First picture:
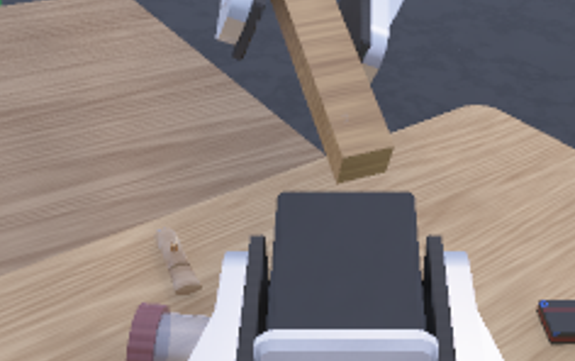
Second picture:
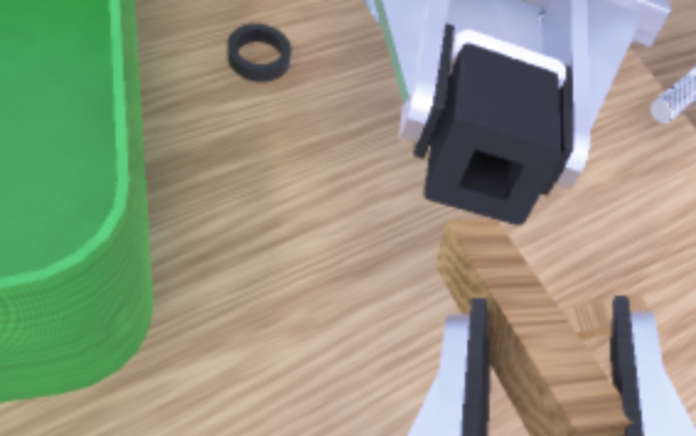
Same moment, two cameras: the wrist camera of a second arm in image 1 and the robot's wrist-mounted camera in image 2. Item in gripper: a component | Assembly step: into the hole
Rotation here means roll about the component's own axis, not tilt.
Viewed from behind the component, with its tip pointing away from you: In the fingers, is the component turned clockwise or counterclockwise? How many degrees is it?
17° clockwise
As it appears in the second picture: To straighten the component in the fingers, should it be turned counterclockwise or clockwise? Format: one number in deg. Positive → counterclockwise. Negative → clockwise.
17
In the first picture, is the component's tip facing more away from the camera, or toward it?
Toward
